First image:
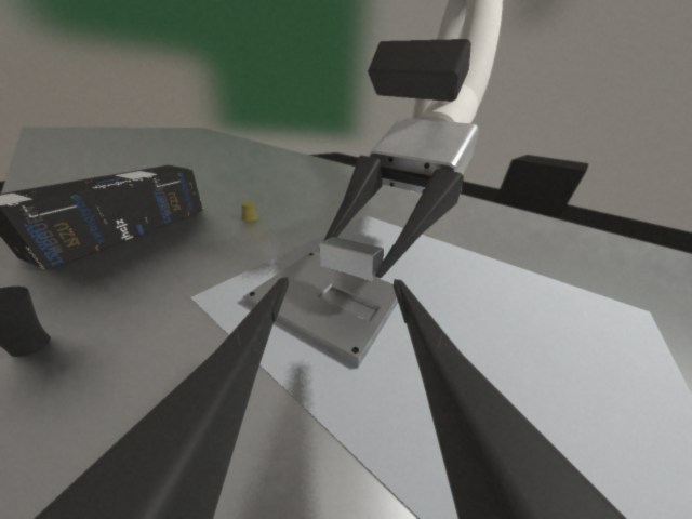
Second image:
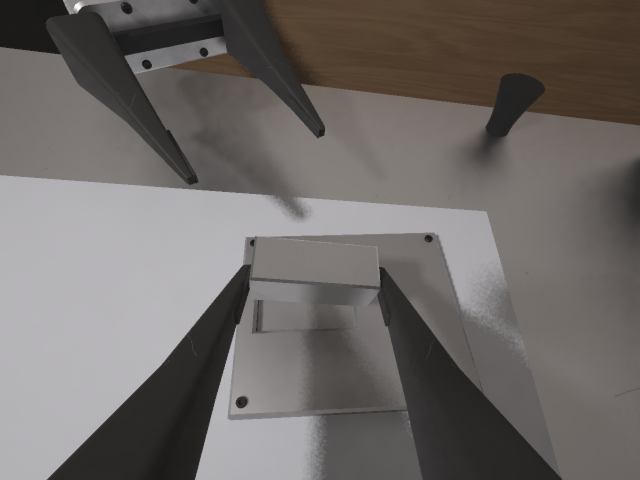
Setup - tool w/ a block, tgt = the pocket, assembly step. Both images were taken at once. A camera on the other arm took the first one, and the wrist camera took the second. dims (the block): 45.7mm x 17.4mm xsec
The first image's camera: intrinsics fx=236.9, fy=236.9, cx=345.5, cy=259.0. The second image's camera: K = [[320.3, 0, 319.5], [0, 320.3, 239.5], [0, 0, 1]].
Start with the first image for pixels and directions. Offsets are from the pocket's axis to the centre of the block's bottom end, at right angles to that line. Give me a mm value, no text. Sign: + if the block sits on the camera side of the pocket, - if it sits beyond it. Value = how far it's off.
-2.3

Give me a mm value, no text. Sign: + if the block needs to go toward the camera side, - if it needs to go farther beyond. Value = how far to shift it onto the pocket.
2.3

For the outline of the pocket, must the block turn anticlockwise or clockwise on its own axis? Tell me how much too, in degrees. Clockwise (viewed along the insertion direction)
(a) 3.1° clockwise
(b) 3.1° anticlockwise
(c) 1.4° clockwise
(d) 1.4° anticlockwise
b

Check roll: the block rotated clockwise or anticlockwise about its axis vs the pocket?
Clockwise

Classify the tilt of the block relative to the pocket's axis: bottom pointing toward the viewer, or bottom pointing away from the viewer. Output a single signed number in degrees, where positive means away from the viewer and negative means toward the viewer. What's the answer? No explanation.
-7.0

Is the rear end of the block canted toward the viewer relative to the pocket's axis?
No

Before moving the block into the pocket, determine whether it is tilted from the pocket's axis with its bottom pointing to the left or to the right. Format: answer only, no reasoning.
Right

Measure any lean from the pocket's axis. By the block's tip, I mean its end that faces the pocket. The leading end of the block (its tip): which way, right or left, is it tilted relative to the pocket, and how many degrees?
Right, 4.7°
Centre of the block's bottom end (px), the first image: (350, 269)
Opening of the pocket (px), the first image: (349, 301)
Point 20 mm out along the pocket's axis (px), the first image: (351, 282)
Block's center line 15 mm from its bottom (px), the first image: (350, 251)
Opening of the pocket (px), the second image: (305, 309)
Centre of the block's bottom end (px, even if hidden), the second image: (310, 283)
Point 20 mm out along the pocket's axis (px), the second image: (305, 291)
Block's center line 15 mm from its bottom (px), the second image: (315, 267)
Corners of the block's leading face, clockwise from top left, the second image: (257, 261), (361, 270), (363, 305), (253, 298)
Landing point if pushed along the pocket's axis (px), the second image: (310, 311)
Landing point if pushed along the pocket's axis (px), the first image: (347, 299)
